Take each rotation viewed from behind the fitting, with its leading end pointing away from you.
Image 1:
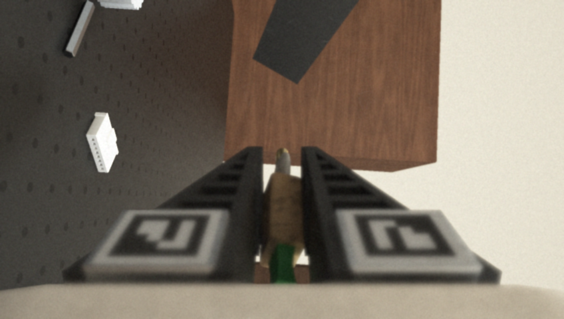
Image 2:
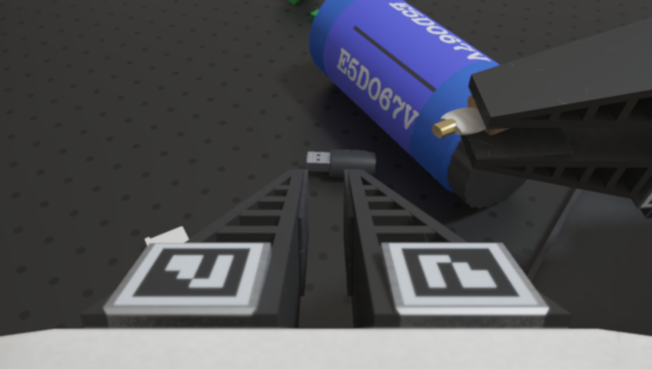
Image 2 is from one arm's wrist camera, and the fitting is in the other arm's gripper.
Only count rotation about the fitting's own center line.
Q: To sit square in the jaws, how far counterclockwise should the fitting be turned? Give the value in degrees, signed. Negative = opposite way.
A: +16
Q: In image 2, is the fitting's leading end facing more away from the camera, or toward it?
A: toward
